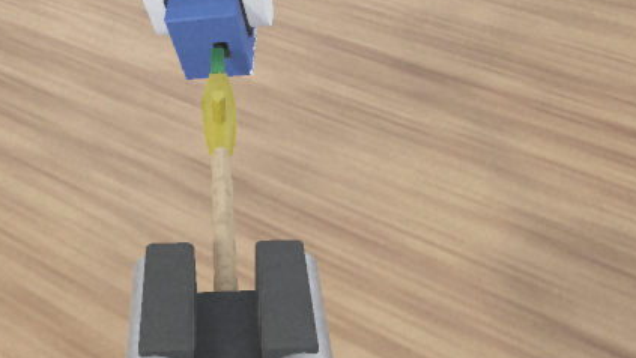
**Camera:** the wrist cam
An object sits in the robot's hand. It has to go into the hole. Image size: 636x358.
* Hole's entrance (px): (222, 50)
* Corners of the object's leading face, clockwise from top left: (210, 47), (223, 46), (224, 64), (211, 65)
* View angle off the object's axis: 36.2 degrees
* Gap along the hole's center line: 3.7 mm
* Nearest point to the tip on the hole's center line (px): (220, 61)
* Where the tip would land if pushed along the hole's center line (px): (218, 44)
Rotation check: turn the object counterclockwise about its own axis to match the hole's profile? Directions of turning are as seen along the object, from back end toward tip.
Yes
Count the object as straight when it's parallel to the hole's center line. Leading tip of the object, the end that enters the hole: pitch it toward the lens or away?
Toward the lens
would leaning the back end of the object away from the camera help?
yes
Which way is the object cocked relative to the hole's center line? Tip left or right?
Left
